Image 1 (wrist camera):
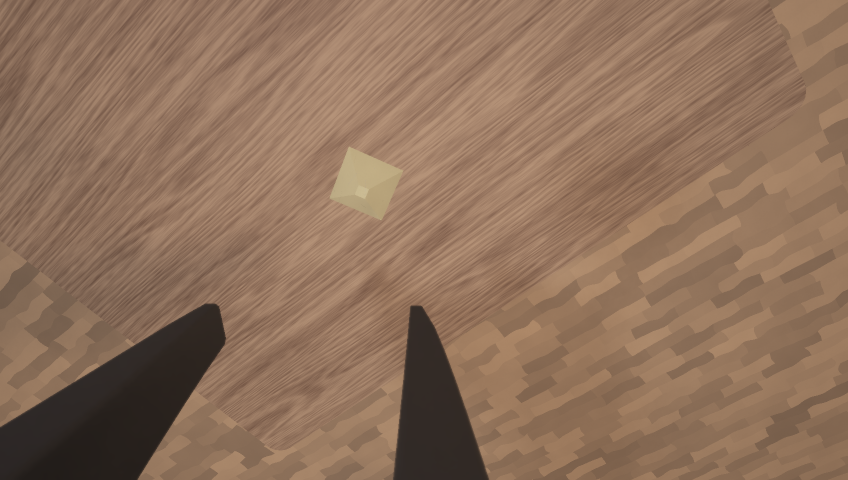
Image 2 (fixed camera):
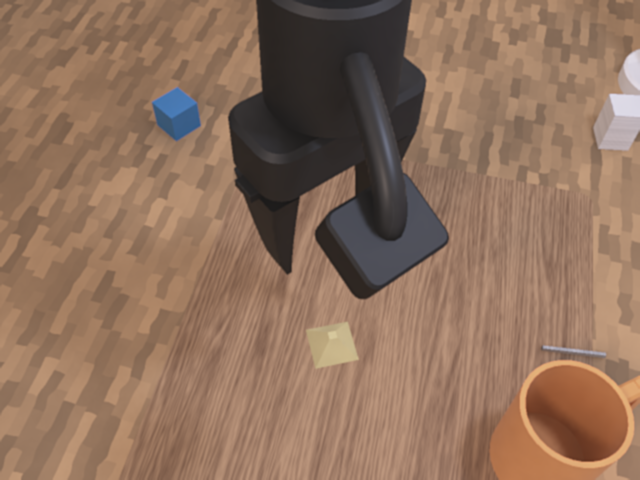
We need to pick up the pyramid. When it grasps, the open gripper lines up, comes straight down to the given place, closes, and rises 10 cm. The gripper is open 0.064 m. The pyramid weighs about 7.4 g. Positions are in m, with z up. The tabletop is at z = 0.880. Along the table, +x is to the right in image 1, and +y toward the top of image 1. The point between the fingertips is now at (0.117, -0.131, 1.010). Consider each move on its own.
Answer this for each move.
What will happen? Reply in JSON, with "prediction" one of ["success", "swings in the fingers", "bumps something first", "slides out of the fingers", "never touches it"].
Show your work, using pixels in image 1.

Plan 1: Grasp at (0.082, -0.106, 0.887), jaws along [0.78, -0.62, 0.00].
Open fingertips: (259, 134) and (350, 200)
Their height above the table: 0.007 m
Way in: a finger hits the pyramid at (356, 195).
Answer: {"prediction": "bumps something first"}

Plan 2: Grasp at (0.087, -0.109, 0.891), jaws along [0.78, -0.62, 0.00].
Open fingertips: (266, 140) and (358, 207)
Their height above the table: 0.011 m
Way in: a finger hits the pyramid at (365, 199).
Answer: {"prediction": "bumps something first"}
